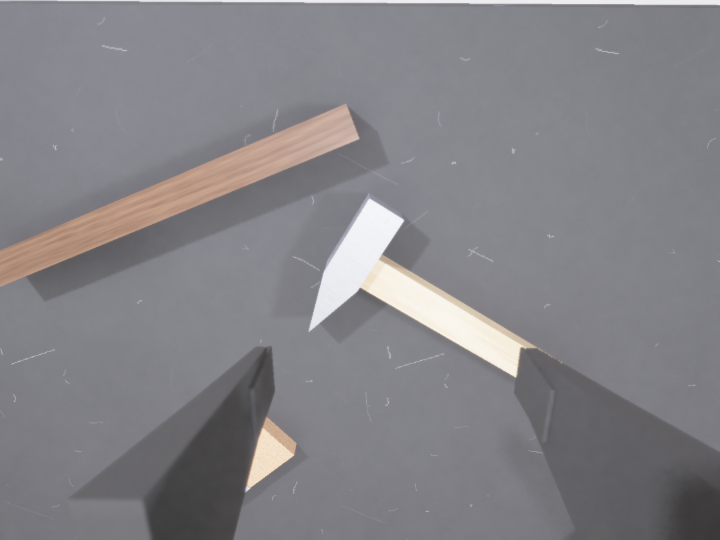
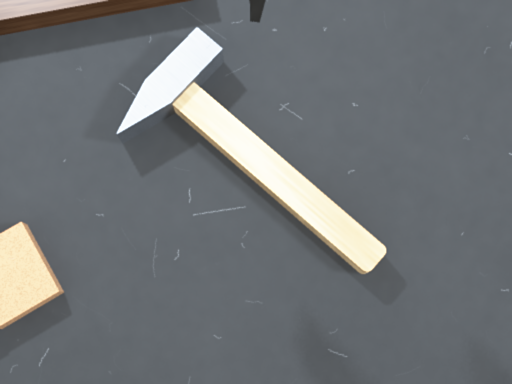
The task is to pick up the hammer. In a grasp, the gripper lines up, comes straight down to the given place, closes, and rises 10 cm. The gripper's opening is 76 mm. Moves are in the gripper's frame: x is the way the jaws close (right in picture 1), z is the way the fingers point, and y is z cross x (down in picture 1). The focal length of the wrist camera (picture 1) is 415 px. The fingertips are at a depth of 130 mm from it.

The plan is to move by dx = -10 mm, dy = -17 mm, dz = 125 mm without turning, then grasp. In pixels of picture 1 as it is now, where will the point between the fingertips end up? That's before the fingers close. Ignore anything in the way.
(363, 228)

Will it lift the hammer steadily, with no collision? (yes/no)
yes
